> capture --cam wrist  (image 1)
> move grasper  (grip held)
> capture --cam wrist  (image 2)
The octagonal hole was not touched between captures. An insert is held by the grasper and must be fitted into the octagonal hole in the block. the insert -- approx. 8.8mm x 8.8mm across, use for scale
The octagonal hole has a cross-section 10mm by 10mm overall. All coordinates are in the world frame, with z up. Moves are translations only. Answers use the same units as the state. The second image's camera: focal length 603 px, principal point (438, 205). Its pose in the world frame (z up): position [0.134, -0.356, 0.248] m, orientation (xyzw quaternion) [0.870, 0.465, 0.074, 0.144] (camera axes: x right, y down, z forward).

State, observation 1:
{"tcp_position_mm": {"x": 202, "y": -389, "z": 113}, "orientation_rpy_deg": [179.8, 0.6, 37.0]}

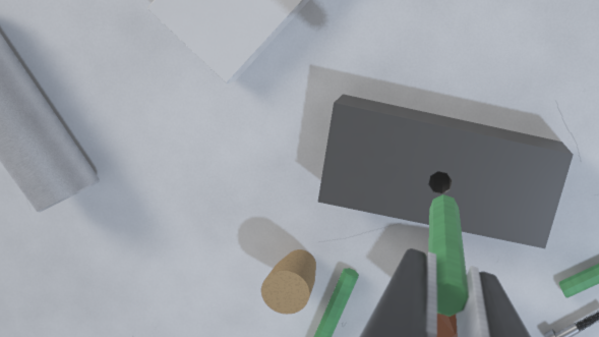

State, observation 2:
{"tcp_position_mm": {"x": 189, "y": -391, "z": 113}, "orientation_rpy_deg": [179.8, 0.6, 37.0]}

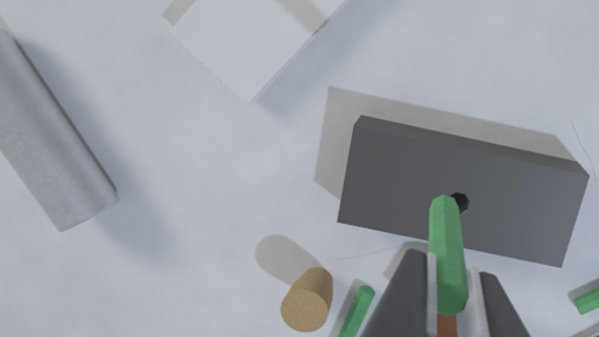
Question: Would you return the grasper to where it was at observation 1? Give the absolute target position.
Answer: {"x": 202, "y": -389, "z": 113}
